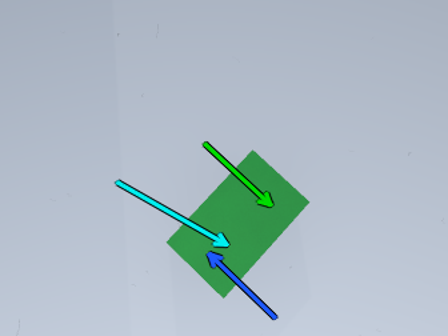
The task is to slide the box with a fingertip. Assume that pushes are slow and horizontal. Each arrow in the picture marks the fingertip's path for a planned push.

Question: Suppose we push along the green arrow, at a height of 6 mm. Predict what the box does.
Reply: It slides, and turns clockwise by about 40° (seen from above).
